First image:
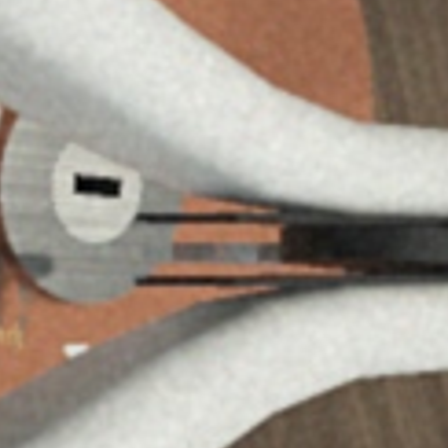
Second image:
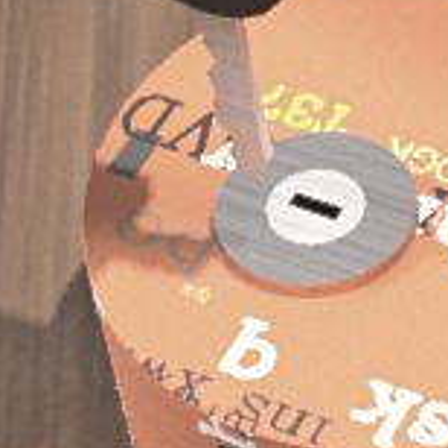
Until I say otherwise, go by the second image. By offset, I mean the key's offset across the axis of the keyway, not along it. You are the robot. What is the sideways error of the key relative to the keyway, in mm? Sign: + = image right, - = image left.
-6.9 mm

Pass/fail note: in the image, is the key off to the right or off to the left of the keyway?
Off to the left

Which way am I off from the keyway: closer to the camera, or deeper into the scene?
Closer to the camera.

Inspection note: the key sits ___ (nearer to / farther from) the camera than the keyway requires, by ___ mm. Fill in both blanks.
Nearer to, 3.3 mm

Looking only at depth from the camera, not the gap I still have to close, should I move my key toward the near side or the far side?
Toward the far side.

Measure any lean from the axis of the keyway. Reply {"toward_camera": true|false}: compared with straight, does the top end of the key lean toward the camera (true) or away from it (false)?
{"toward_camera": false}

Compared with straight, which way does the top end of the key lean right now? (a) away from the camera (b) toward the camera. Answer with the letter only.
a
